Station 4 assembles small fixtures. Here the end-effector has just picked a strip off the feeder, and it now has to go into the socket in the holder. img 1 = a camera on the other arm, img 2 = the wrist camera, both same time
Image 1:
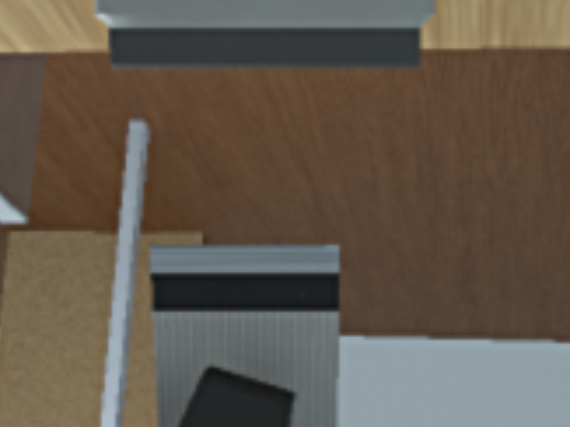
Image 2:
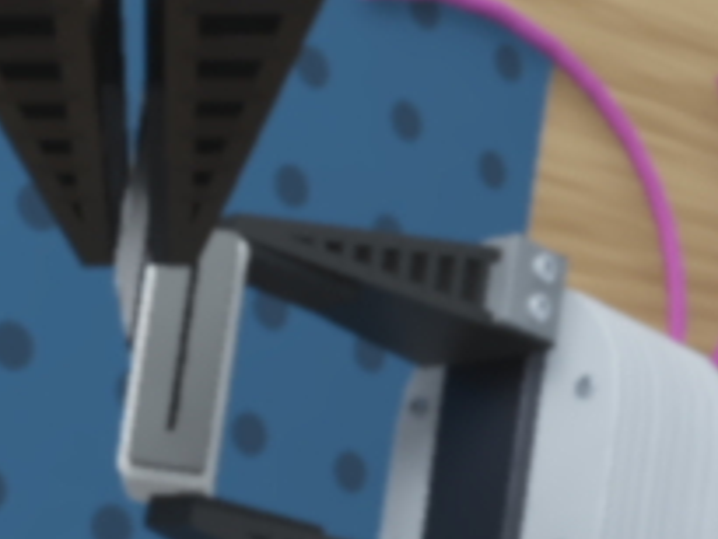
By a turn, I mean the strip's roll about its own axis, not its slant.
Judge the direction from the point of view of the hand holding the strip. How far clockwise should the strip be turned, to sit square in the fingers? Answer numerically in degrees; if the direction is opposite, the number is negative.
-8
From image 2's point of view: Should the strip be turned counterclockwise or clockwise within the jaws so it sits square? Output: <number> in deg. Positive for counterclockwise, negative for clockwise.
8
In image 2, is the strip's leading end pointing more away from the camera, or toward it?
Away
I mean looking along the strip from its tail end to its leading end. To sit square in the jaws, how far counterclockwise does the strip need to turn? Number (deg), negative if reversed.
8
